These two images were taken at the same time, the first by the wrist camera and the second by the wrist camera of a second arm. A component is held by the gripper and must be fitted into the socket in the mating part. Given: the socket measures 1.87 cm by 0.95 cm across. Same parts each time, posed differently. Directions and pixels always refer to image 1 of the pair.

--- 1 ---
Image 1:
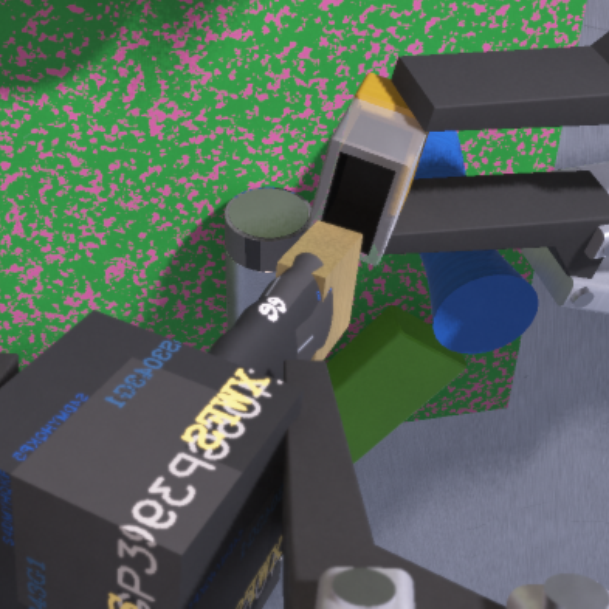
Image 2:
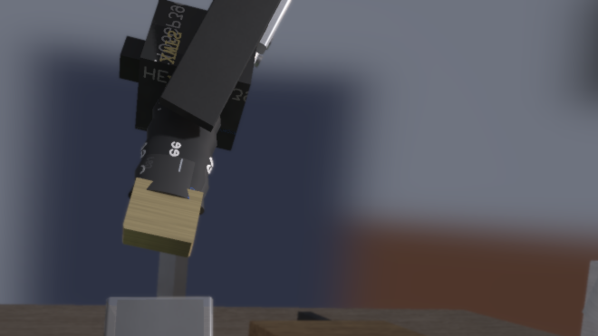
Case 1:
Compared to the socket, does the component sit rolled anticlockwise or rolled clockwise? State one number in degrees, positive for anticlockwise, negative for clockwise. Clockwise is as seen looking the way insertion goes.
+9
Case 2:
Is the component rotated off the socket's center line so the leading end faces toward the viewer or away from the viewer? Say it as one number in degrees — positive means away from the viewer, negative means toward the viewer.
+8
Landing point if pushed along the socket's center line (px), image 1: (361, 215)

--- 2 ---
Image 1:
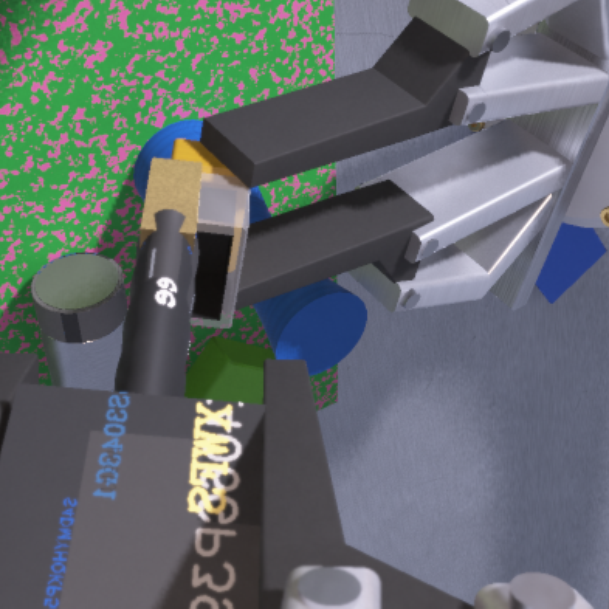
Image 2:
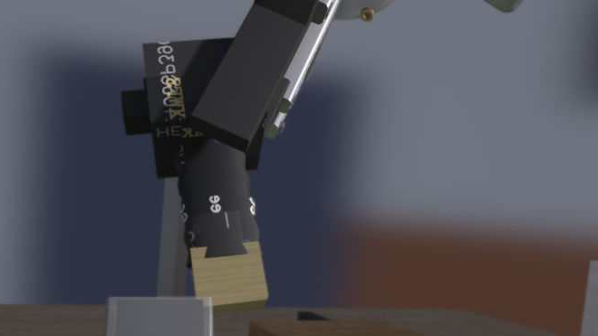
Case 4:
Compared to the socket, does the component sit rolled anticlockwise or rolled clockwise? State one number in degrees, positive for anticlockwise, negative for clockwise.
+2
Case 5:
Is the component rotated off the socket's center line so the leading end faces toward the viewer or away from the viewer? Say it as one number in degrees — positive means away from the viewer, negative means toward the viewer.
-7
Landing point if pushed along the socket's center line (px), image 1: (175, 193)

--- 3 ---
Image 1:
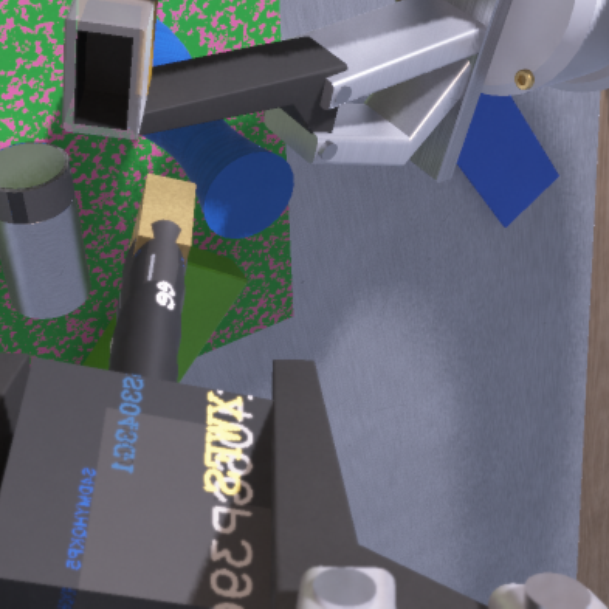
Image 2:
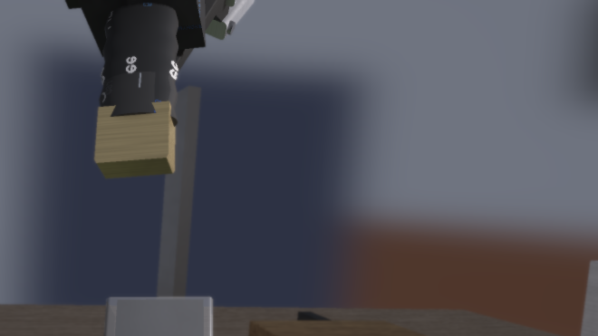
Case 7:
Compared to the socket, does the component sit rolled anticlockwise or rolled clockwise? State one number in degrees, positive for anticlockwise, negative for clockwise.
-7
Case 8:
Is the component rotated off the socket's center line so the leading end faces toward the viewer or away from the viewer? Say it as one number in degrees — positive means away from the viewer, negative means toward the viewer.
0
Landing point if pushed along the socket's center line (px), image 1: (176, 120)

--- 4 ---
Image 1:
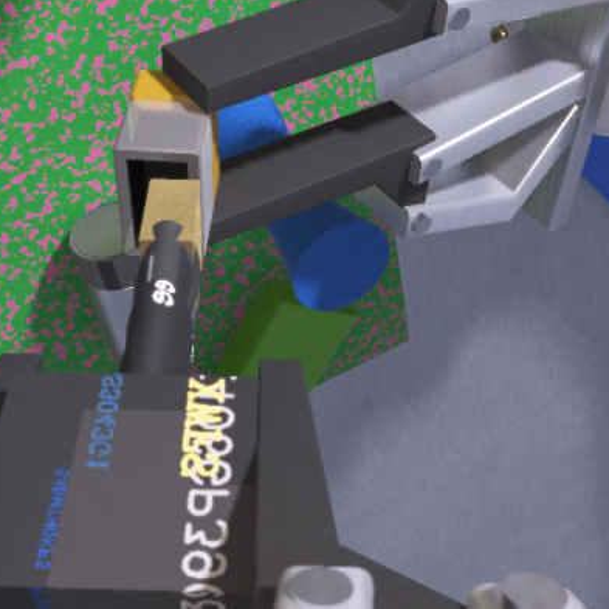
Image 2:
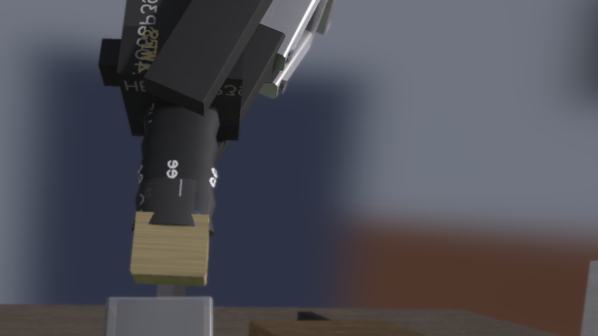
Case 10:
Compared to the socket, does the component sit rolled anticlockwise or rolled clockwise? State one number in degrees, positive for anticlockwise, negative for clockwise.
0
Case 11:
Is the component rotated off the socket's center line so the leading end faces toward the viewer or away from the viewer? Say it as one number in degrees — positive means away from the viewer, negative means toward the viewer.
+4
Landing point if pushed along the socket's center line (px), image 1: (181, 200)
